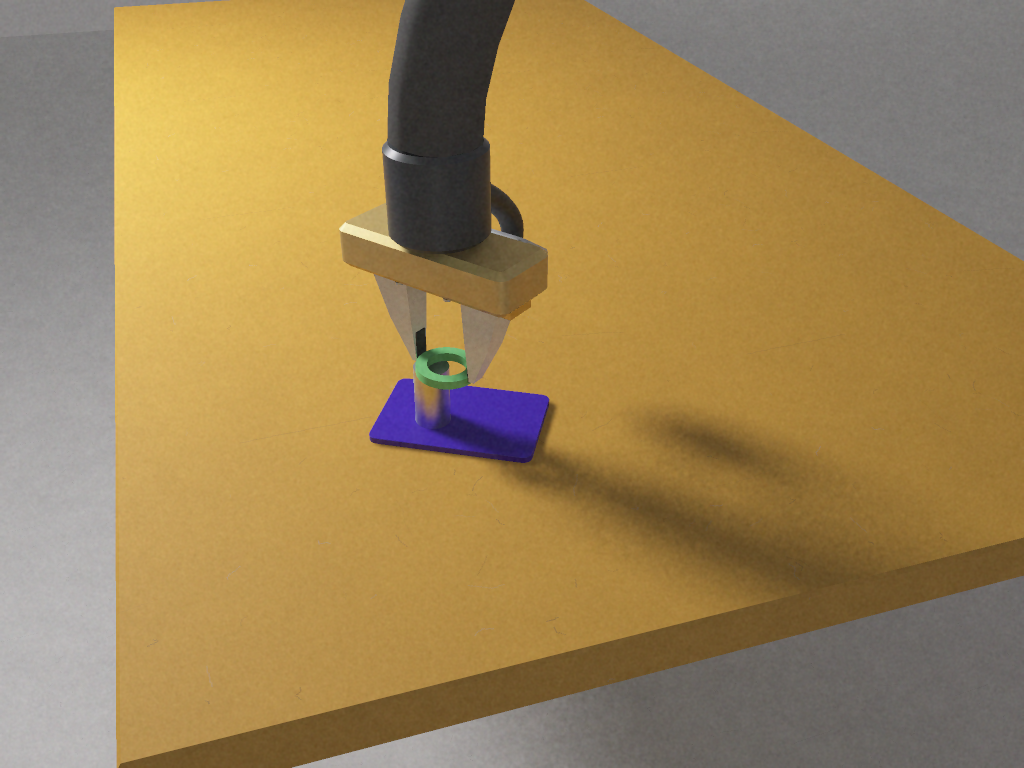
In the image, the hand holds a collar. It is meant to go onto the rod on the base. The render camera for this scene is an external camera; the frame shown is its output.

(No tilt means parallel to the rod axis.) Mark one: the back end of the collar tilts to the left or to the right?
right

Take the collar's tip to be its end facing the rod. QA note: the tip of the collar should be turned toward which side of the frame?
Right

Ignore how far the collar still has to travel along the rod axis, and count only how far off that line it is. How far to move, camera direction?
8.4 mm away from the camera.

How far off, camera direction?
8.4 mm too close to the camera.

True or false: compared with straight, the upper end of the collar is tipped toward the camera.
True

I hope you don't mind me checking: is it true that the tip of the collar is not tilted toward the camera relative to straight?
Yes

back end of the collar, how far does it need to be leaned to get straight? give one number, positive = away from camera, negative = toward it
+2°

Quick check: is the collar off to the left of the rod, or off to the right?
It's off to the right.

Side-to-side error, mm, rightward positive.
9.1 mm
